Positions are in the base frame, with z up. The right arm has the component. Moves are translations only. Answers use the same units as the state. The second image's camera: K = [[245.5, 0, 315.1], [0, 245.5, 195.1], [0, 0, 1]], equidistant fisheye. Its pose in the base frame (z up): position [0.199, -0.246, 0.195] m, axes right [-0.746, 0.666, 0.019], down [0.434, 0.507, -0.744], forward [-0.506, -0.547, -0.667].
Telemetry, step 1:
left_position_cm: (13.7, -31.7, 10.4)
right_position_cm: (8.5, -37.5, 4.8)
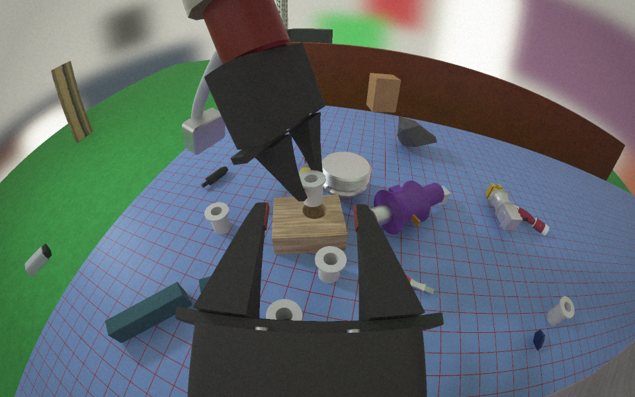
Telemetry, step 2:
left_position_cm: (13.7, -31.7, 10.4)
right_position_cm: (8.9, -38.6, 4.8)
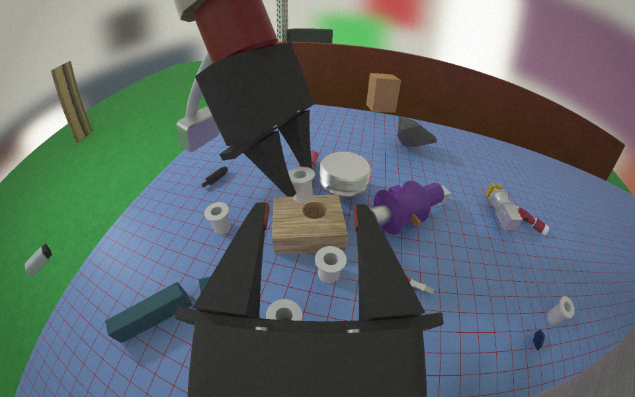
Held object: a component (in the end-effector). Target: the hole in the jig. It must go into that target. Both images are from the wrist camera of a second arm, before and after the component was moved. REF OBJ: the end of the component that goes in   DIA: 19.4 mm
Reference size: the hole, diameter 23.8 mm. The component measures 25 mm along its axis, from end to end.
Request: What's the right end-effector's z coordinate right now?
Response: 4.8
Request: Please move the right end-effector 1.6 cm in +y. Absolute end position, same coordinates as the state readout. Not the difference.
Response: (8.9, -37.0, 4.8)
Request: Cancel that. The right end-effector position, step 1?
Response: (8.5, -37.5, 4.8)
